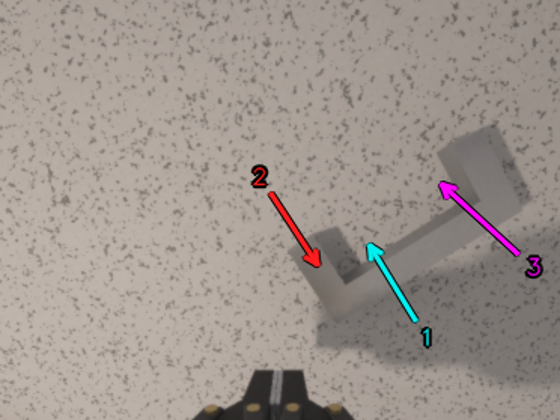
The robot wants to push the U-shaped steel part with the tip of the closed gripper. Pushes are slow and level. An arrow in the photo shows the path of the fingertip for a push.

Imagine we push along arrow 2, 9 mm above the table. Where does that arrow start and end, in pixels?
From (271, 194) to (317, 264)

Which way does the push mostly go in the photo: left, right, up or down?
down

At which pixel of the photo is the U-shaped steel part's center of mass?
(404, 241)

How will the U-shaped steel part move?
It slides, and turns counterclockwise by about 15° (seen from above).
